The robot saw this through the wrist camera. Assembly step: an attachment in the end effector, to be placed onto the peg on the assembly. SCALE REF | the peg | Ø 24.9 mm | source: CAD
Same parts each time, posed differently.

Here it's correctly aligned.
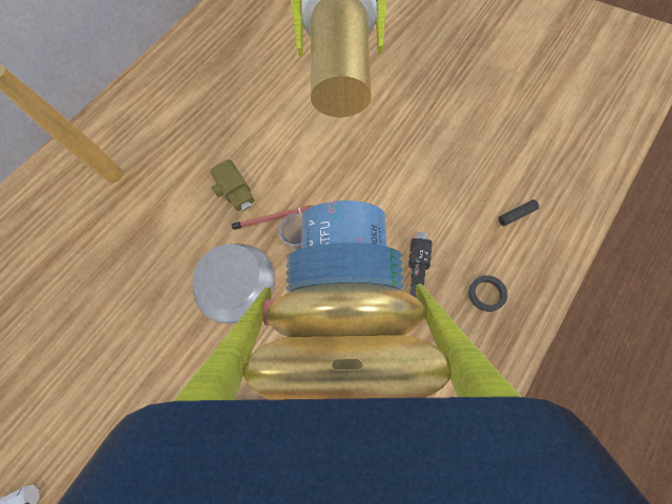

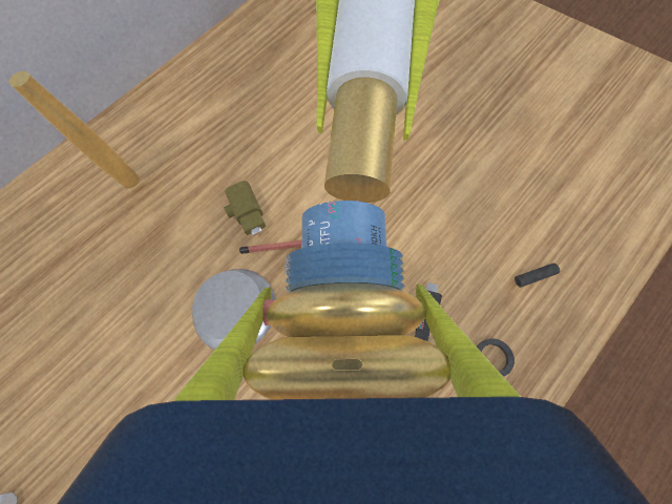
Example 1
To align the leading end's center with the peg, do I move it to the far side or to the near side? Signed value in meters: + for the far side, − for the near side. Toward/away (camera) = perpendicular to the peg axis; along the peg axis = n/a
-0.0003

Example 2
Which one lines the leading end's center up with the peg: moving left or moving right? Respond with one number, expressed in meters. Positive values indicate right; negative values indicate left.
0.0039

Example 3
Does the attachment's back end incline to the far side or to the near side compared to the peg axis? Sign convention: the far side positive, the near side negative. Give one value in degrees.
-1

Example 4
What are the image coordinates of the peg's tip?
(356, 189)

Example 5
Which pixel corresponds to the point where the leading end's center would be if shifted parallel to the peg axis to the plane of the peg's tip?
(346, 189)

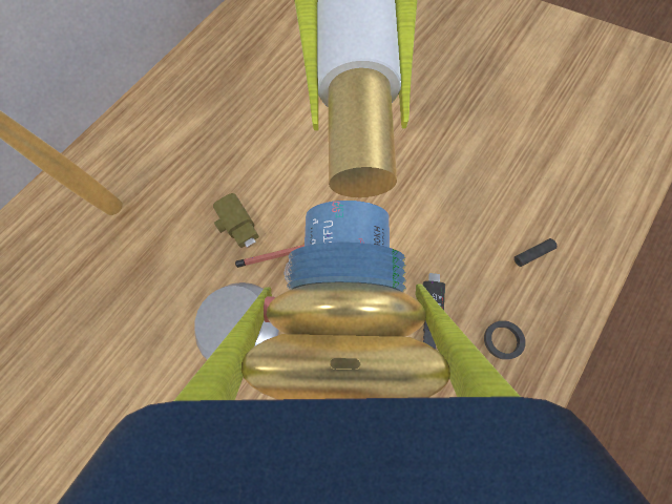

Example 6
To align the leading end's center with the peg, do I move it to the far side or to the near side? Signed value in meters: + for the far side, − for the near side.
-0.0042

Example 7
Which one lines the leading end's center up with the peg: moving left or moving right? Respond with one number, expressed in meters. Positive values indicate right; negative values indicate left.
0.0060

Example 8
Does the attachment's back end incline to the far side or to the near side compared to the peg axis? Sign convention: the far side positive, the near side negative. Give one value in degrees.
0

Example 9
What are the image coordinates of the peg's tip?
(362, 183)

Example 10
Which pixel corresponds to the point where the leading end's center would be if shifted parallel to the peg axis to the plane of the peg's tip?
(346, 189)

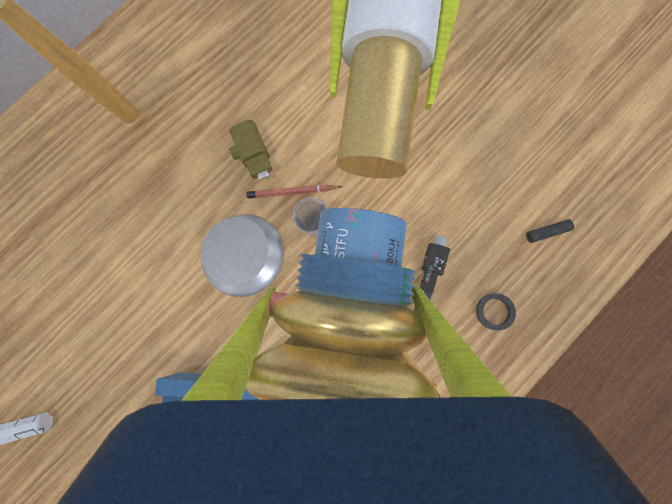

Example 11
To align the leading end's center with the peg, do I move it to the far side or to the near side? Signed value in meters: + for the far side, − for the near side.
-0.0030

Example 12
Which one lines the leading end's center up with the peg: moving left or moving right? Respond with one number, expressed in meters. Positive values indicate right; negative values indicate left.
0.0002

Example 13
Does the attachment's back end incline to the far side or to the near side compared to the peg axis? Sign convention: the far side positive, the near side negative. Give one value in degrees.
-1

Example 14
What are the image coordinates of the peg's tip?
(371, 168)

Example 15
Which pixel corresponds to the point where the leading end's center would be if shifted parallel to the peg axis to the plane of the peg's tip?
(370, 170)
